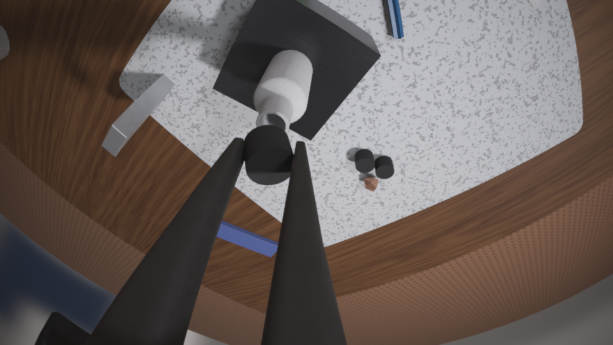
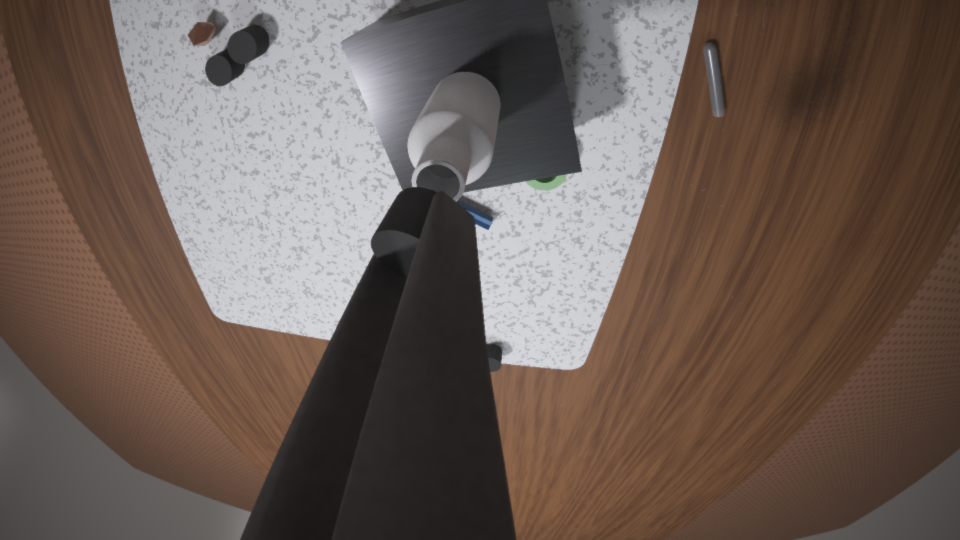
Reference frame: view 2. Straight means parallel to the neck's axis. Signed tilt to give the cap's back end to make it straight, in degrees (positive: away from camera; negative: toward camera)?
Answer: -16°
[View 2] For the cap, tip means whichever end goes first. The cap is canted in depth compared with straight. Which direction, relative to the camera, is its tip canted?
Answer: Toward the camera
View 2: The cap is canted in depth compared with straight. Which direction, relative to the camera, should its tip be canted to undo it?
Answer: Away from the camera
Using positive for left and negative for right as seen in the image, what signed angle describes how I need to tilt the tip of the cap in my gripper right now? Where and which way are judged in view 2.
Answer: 8°
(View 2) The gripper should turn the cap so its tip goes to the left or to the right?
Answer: So the tip goes to the left.
